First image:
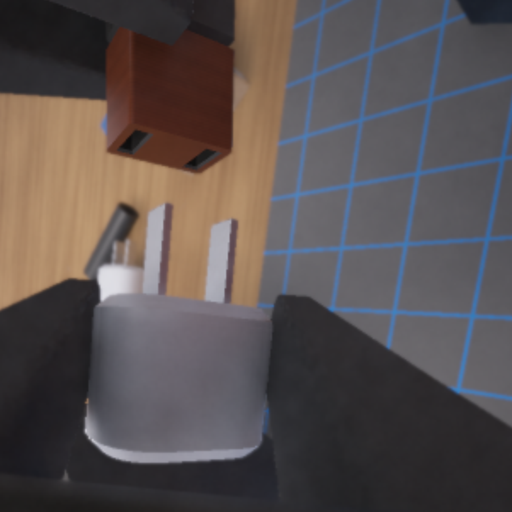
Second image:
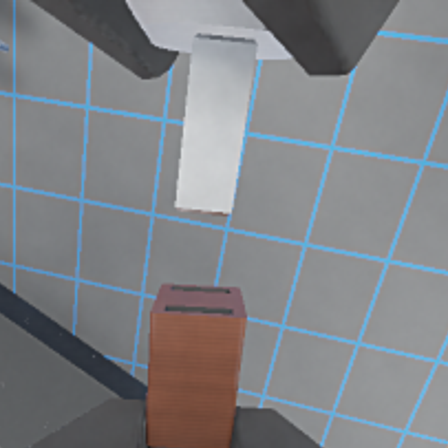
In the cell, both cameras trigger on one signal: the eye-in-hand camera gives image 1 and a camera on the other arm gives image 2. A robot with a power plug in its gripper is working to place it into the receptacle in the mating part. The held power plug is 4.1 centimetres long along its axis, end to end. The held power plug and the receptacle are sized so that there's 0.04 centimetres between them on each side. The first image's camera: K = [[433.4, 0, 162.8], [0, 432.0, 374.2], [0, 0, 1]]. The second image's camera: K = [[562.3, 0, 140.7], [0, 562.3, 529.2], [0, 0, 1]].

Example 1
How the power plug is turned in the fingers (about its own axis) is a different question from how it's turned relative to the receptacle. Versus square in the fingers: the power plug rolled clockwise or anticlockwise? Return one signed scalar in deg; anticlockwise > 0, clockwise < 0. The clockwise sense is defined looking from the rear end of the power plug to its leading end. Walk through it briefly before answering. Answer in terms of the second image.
Across its leading end, its midline runs from [176, 203] to [228, 209]
Square in the fingers, that would run from [179, 205] to [224, 207]
So it's rolled about 29° clockwise
Answer: -29
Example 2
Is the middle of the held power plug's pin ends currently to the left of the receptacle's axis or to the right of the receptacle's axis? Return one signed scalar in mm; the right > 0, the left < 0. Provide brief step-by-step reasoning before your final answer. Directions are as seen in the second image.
Leading end at [202, 206], receptacle at [199, 298]
Gap along the axis ≈ 9.7 mm
Pushed straight in, it lands at [195, 291]
Its miss has a component of 4.5 px to the left
Scale that way ≈ 7.8 px/mm
Offset = 4.5 / 7.8 = 0.6 mm
Answer: -0.6
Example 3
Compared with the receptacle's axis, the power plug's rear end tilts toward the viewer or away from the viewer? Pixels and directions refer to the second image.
Toward
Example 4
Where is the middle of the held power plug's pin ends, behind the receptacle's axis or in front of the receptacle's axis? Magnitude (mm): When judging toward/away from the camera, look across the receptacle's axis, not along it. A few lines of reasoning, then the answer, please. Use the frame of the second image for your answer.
The second image: leading end at [202, 206], receptacle at [199, 298]
The first image: leading end at [194, 214], receptacle at [169, 151]
Let g be the gap along the axis, d the offset away from the second image's camera, and s the offset to the right in the second image
s ≈ -0.6 mm
In the second image it looks 10.4 mm out along the axis: 0.98 g + 0.18 d = 10.4
In the first image it looks 4.4 mm across the axis (right is positive): 0.88 d - 0.47 s = 4.4
Solving: g = 9.8 mm, d = 4.7 mm
Answer: Behind, 4.7 mm
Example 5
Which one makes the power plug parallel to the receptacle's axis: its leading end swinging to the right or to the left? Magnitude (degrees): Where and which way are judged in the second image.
Right, 3 degrees
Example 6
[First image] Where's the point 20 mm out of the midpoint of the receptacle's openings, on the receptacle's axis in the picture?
[167, 272]
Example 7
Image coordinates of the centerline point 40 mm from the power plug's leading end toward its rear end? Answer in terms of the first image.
[174, 442]
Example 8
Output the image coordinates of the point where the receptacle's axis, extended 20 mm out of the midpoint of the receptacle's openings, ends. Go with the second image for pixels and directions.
[216, 97]
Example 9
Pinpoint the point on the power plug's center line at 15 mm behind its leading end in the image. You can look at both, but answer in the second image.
[223, 46]
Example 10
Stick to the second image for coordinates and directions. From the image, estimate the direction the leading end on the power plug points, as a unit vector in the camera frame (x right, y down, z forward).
[-0.08, 0.80, 0.59]
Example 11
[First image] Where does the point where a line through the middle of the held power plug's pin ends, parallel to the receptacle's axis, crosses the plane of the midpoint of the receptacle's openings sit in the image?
[194, 156]
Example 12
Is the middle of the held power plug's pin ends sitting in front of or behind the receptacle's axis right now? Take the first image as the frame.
Behind
